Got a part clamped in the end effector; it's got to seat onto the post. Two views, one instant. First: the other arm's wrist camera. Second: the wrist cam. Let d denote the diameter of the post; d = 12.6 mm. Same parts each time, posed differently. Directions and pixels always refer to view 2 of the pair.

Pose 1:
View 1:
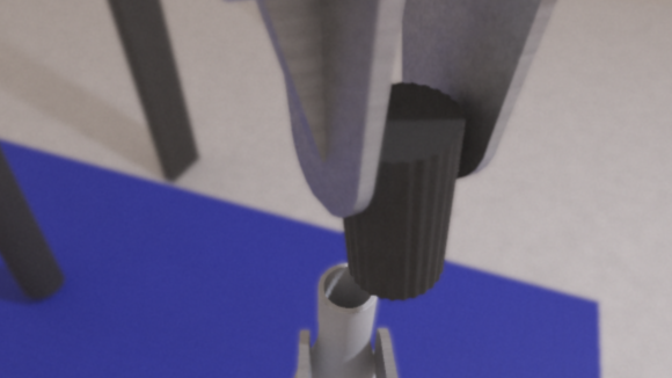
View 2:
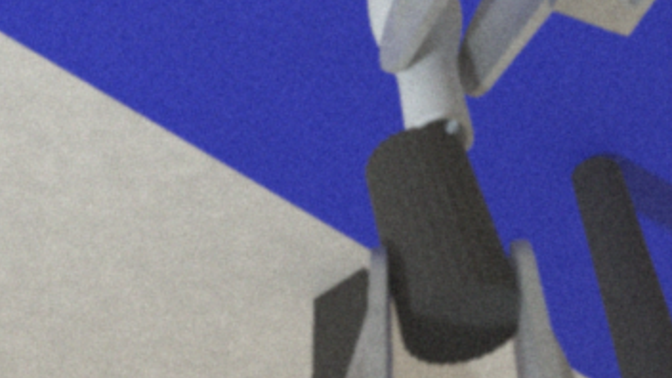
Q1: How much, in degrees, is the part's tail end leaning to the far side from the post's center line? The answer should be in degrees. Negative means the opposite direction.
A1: 3
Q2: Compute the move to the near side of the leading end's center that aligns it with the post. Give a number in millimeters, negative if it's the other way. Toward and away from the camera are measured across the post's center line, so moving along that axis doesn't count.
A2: -6.7
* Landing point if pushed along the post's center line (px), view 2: [408, 117]
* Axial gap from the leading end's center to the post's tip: 13.0 mm

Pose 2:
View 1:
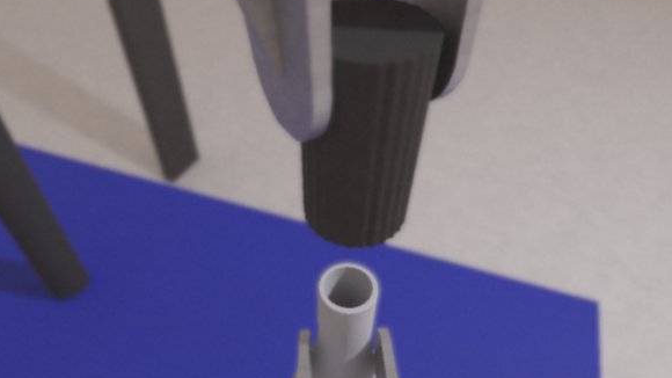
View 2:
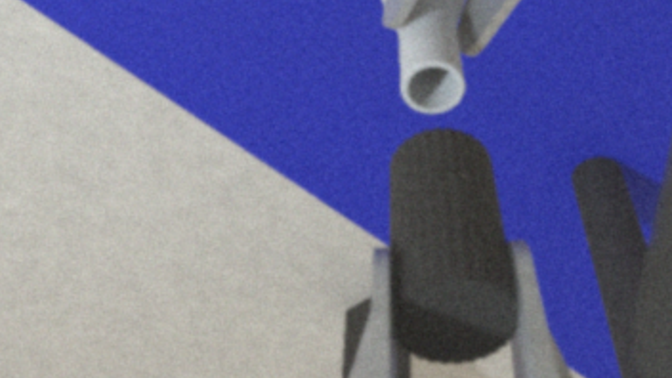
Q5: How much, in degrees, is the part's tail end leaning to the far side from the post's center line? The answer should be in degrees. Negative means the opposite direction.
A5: 0
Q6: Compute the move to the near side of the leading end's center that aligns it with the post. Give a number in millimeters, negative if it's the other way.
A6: 0.0
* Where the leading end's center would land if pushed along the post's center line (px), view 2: [433, 88]
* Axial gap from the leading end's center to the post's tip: 23.9 mm

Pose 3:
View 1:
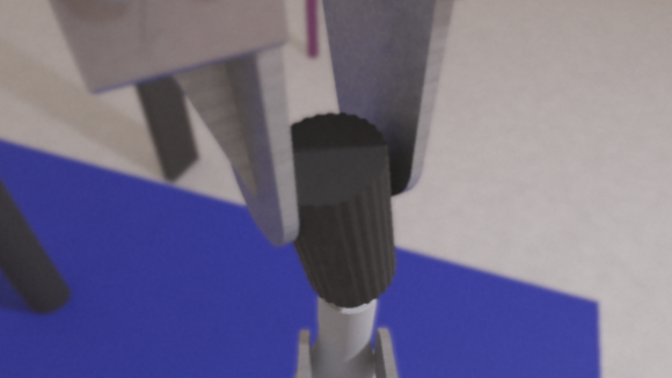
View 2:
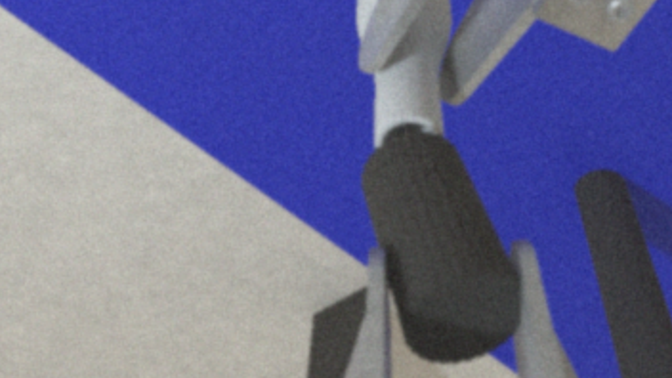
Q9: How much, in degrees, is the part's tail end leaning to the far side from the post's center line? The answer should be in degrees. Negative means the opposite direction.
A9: -1
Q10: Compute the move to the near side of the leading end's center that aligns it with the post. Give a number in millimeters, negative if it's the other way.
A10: -0.4
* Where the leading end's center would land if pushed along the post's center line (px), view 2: [410, 143]
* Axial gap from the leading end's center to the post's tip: 8.0 mm
